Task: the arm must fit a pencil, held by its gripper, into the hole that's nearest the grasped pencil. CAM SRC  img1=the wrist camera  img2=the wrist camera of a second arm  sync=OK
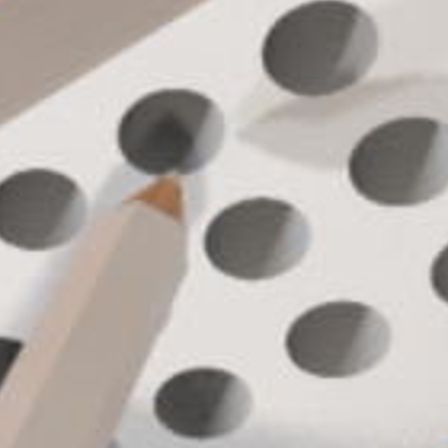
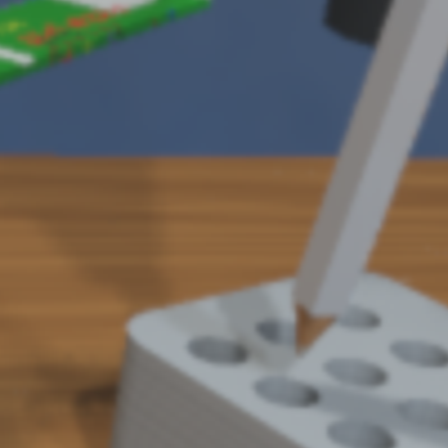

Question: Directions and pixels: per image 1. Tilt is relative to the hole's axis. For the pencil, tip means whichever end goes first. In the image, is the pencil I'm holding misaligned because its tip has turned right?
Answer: Yes
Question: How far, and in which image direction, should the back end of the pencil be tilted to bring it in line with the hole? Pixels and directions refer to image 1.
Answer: 18° to the right
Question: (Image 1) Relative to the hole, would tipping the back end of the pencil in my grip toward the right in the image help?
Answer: Yes
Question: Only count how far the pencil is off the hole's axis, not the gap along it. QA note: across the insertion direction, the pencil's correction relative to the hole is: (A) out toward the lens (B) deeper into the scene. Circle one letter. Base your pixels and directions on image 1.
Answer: A
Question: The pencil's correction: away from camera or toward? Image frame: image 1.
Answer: Toward the camera.
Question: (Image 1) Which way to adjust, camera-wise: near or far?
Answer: Near.
